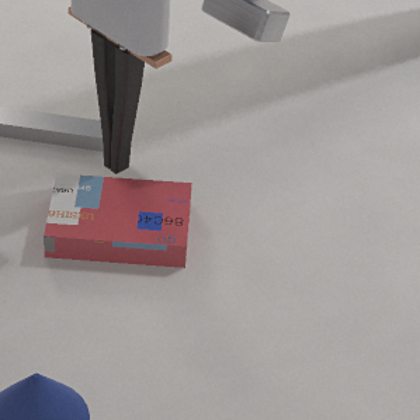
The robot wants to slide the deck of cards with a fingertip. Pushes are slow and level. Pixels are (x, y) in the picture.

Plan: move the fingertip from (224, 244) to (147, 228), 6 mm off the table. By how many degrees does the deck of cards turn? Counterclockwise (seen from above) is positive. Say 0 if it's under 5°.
0
